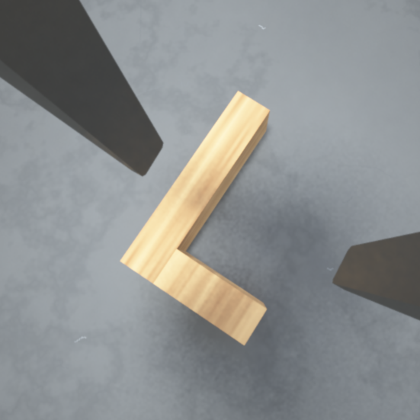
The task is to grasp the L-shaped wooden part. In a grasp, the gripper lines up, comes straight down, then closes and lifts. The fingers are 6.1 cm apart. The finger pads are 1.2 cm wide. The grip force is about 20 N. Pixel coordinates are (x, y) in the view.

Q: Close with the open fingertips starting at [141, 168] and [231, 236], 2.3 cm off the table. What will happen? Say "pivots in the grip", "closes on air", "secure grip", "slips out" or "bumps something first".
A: secure grip
